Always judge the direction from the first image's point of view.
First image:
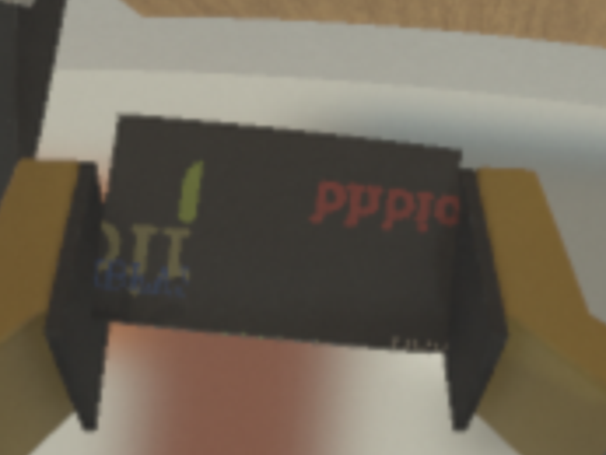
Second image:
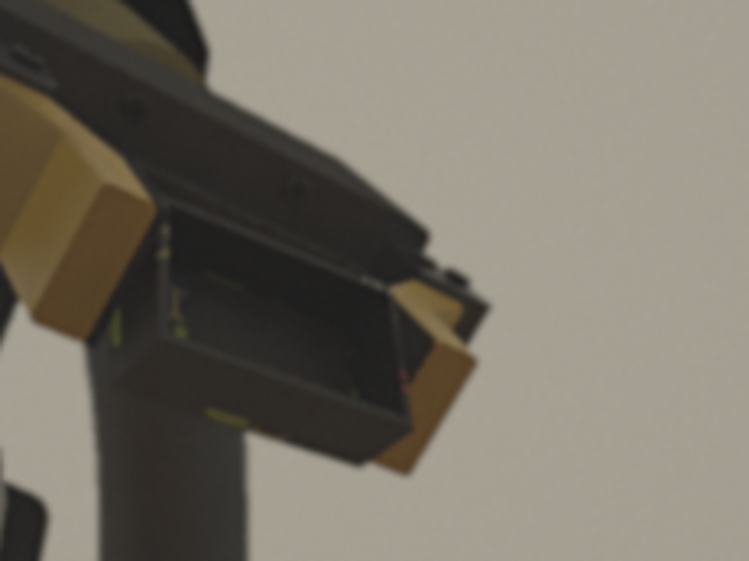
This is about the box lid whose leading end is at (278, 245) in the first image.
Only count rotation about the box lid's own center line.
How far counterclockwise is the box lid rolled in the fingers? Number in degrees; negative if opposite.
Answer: -5.1
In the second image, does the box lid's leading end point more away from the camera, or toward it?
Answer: toward
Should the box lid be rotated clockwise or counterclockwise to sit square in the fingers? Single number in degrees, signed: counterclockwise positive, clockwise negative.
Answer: 5.1
